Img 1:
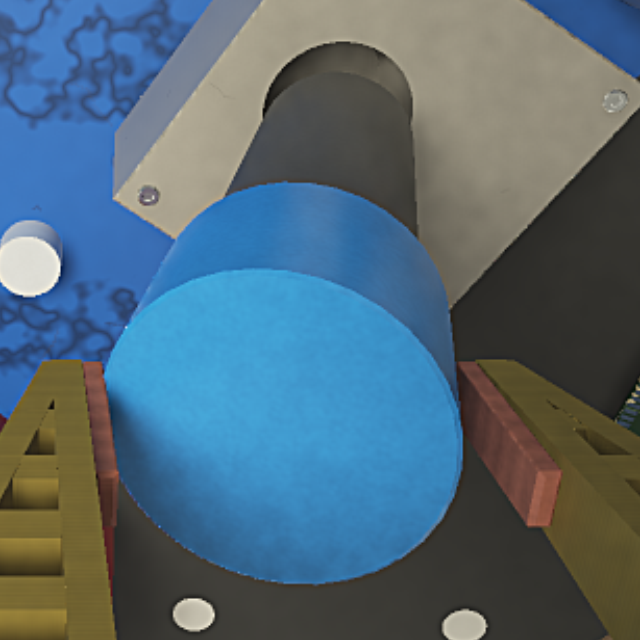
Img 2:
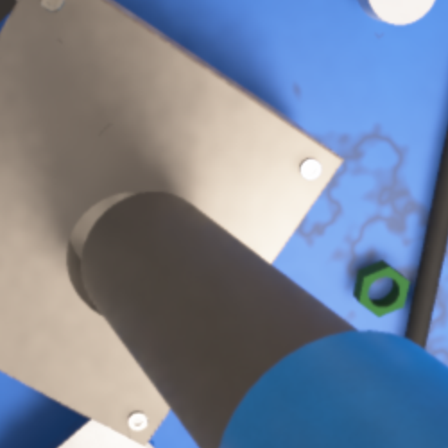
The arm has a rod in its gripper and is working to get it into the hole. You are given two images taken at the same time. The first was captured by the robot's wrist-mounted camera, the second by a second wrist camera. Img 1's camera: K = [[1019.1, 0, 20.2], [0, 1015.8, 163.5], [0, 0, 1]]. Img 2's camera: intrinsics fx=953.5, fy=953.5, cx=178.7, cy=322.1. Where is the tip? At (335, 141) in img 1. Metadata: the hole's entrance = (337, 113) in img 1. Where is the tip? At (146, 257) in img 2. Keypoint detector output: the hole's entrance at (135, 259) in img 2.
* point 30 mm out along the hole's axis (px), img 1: (370, 161)
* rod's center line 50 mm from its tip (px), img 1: (316, 226)
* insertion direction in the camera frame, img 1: [0.10, -0.33, 0.94]
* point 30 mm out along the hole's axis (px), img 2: (144, 306)
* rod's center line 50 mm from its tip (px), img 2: (240, 352)
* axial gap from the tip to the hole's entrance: 9 mm
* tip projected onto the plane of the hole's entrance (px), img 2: (143, 244)
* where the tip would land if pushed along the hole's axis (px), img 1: (326, 128)
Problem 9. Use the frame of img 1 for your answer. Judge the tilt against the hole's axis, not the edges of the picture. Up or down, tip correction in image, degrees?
Up 2°
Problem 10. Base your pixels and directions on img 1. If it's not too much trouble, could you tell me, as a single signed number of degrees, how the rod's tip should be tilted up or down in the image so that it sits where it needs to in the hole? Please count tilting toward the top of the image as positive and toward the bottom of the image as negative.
+2°
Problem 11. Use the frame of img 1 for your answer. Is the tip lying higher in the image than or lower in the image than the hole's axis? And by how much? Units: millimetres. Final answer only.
lower, 3 mm
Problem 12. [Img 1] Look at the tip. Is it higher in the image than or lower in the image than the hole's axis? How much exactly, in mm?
lower, 3 mm
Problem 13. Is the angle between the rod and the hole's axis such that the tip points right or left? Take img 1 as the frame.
right
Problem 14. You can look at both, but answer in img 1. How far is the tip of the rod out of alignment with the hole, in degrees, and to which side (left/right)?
14 degrees, right
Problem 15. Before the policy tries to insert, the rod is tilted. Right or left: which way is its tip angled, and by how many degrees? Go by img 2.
Left, 13 degrees
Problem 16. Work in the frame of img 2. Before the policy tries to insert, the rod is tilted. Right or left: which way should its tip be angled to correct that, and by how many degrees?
Right, 13 degrees
